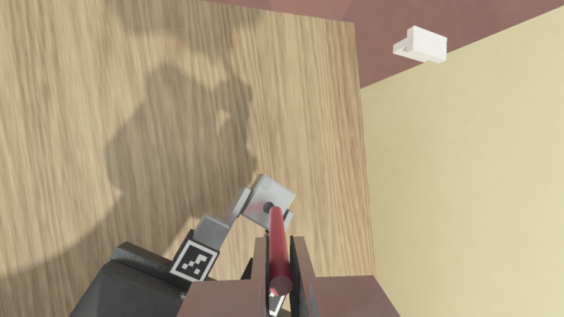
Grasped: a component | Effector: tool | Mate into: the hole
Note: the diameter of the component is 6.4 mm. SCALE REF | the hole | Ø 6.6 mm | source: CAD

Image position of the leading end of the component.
(275, 212)
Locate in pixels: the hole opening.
(268, 207)
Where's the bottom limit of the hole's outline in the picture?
(268, 213)
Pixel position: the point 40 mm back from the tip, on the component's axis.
(279, 265)
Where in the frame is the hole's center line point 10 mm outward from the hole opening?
(273, 210)
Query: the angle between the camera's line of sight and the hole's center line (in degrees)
16 degrees
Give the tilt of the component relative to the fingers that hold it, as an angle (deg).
0 degrees
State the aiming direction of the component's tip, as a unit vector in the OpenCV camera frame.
[-0.06, -0.18, 0.98]
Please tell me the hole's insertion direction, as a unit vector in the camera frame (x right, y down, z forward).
[-0.28, 0.06, 0.96]
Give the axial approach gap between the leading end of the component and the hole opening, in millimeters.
14.7 mm
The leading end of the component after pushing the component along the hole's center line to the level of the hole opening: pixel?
(268, 207)
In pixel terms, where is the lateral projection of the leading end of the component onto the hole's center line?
(275, 212)
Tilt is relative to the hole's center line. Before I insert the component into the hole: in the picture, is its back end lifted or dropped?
Dropped
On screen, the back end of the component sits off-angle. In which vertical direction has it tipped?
Down
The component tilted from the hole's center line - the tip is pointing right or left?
right
